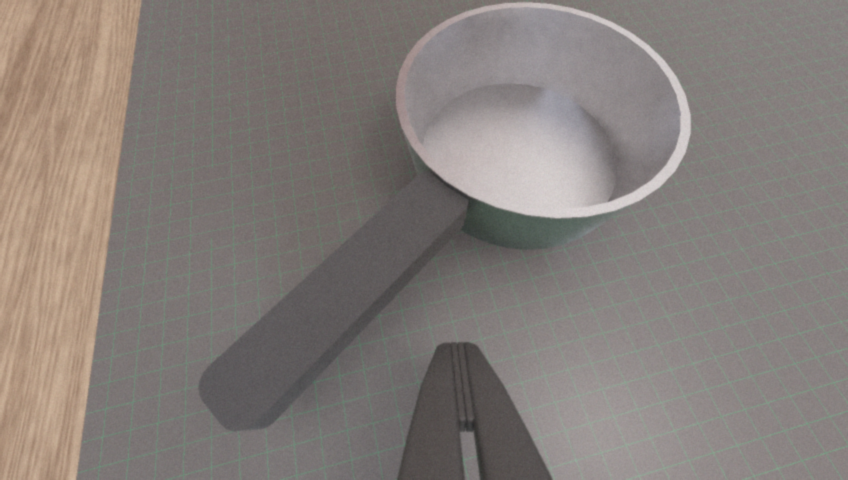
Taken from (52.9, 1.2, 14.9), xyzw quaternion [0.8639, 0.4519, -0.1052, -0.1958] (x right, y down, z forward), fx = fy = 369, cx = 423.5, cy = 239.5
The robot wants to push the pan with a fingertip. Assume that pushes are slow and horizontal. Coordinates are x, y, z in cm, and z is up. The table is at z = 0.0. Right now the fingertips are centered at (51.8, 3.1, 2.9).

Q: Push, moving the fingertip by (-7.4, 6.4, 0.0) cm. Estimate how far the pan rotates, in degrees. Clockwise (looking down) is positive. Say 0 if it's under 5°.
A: 24

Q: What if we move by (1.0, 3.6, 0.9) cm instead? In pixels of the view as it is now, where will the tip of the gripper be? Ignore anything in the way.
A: (570, 302)

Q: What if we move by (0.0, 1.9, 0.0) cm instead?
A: (501, 314)

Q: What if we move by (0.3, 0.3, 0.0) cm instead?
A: (469, 351)

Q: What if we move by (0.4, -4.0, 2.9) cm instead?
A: (326, 448)
